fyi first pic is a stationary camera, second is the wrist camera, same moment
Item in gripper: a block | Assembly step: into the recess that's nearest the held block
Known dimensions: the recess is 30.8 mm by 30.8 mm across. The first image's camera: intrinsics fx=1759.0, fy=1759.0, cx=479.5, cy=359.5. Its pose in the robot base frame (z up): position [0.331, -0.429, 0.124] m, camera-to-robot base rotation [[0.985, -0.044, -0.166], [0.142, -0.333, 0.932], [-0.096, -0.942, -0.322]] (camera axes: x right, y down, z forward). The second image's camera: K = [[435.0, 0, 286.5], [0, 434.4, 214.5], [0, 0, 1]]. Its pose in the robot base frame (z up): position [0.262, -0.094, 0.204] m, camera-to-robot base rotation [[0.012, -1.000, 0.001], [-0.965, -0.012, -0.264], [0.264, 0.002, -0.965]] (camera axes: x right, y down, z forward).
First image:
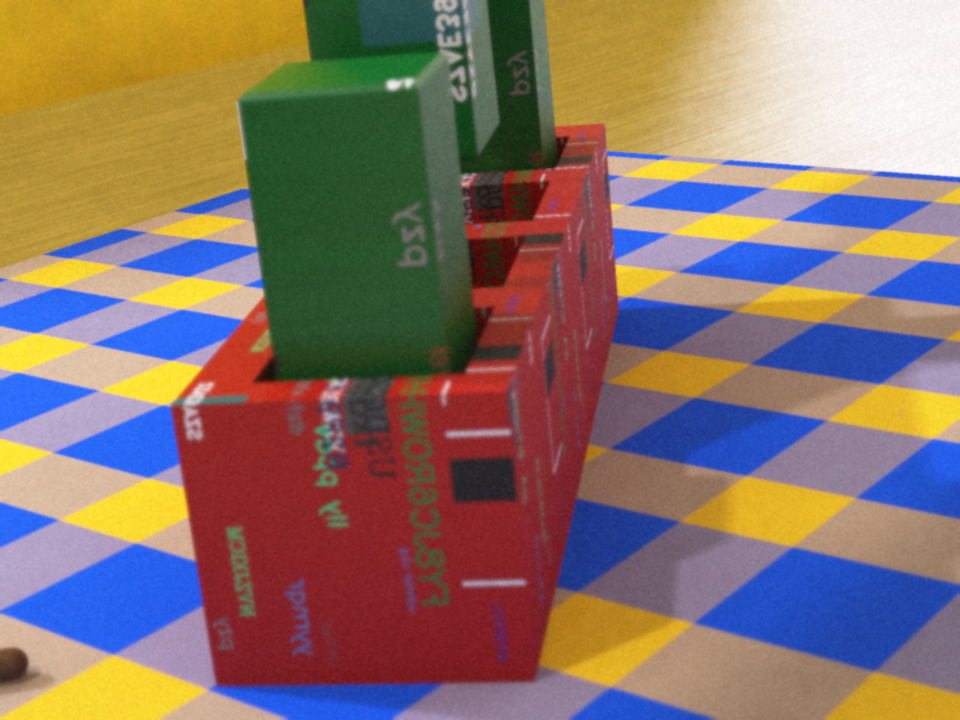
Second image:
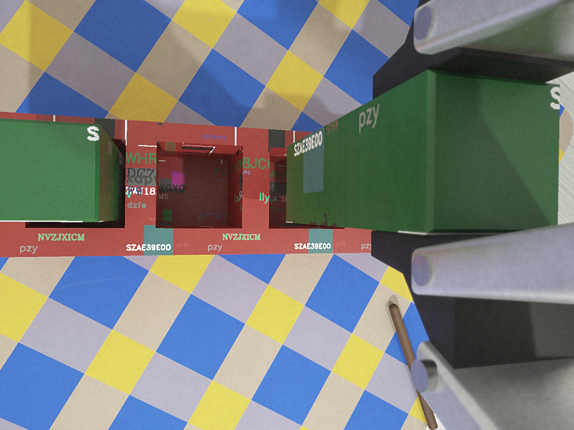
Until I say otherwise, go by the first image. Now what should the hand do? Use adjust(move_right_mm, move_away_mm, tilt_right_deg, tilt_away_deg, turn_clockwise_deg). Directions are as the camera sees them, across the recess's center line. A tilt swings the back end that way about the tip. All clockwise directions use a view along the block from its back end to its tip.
adjust(-0.4, -1.6, 0, 0, 0)
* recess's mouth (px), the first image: [425, 265]
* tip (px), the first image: [415, 149]
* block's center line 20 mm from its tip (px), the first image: [401, 29]
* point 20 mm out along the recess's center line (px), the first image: [413, 149]
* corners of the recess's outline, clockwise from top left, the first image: [356, 245], [526, 235], [503, 287], [317, 296]
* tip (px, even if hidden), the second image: [321, 185]
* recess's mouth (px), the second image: [308, 189]
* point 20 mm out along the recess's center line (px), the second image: [326, 185]
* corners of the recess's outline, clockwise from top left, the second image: [269, 147], [345, 151], [344, 228], [268, 228]
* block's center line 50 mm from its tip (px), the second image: [394, 173]
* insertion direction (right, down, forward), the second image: [-0.26, 0.00, 0.96]
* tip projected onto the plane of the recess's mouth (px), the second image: [303, 188]
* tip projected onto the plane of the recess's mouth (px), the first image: [427, 262]
